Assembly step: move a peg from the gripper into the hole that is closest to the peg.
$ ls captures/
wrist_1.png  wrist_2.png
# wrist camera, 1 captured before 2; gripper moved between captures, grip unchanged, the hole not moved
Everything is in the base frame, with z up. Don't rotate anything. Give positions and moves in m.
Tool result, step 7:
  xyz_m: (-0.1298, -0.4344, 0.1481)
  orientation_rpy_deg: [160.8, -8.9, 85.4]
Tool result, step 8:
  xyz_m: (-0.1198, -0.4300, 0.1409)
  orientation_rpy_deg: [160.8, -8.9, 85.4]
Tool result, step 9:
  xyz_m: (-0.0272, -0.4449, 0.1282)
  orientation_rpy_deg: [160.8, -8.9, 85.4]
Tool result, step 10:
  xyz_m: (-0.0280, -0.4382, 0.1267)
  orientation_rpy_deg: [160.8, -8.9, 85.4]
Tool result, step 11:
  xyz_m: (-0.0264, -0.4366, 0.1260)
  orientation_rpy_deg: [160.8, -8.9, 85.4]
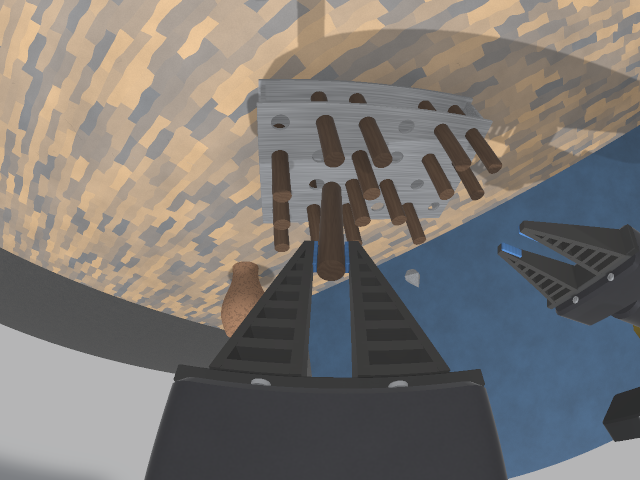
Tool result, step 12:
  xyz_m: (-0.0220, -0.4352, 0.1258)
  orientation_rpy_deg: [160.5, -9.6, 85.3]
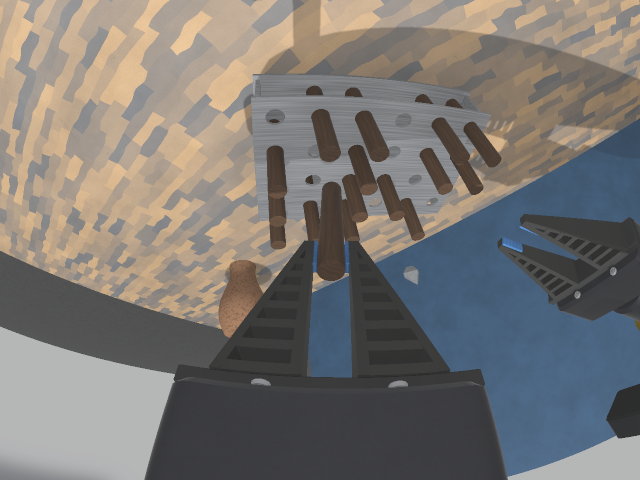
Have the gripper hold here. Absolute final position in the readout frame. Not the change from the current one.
(-0.0220, -0.4352, 0.1258)
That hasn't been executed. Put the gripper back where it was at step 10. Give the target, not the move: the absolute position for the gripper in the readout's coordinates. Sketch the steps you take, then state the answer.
Now at (-0.0220, -0.4352, 0.1258)
Move by (-0.0060, -0.0030, 0.0009)
x: -0.0220 - 0.0060 = -0.0280
y: -0.4352 - 0.0030 = -0.4382
z: 0.1258 + 0.0009 = 0.1267
So: (-0.0280, -0.4382, 0.1267)
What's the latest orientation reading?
[160.5, -9.6, 85.3]
